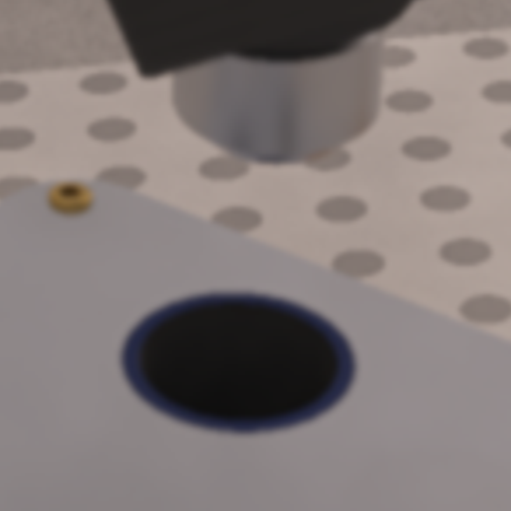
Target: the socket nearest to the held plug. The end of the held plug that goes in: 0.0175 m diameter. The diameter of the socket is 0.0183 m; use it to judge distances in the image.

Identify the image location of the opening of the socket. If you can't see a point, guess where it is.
(239, 360)
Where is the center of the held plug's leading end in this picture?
(276, 125)
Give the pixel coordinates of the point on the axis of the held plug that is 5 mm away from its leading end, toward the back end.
(277, 74)
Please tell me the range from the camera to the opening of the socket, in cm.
24.2 cm
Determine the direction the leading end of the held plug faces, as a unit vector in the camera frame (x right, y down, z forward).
[-0.08, 0.78, 0.62]
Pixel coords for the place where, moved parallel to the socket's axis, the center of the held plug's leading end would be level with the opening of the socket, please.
(262, 376)
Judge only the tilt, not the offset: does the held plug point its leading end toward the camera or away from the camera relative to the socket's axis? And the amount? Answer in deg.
1° away
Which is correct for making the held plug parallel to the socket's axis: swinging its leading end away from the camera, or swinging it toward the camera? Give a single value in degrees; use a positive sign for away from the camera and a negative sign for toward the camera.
-1
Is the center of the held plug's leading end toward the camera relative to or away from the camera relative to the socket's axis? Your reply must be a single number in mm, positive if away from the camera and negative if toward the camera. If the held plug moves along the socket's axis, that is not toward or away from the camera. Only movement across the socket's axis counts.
-2.3
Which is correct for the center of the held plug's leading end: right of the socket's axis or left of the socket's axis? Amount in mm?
2.2 mm right
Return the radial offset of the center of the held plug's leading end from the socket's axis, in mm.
3.1
